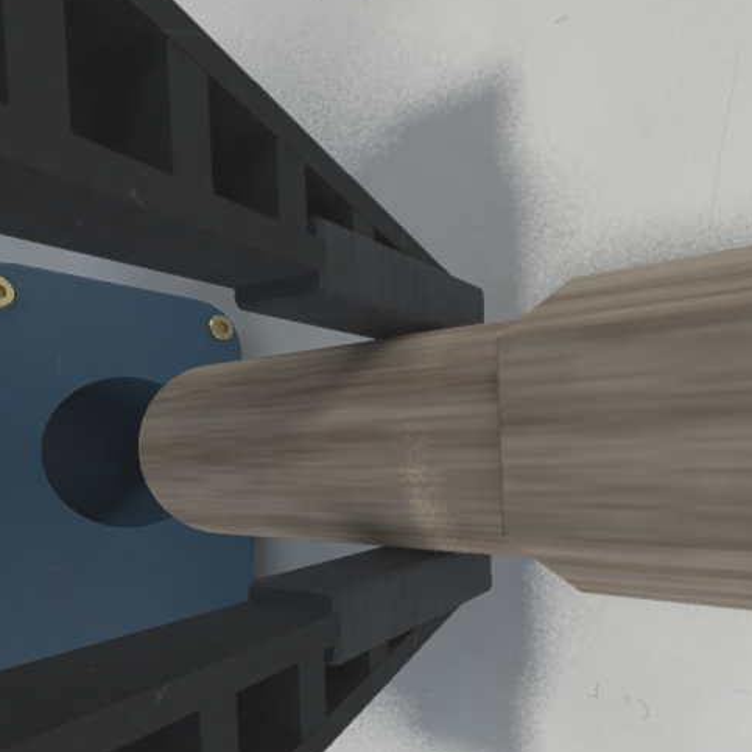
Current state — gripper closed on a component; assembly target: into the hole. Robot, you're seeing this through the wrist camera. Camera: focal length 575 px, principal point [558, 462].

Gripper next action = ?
It's lined up and straight, so slide it straight in.
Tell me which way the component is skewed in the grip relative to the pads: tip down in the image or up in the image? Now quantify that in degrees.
Down, 1°
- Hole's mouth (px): [135, 452]
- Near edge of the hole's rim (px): [41, 455]
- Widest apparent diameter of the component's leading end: 148 px
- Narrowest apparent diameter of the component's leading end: 143 px
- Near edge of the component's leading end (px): [145, 452]
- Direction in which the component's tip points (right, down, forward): [-0.88, 0.01, 0.47]
